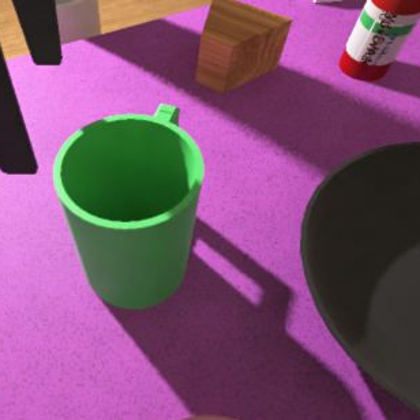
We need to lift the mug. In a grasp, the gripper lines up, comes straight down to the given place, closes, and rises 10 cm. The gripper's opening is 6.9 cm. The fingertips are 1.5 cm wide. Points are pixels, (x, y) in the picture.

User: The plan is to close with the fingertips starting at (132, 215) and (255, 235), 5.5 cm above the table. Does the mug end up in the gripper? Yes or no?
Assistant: Yes
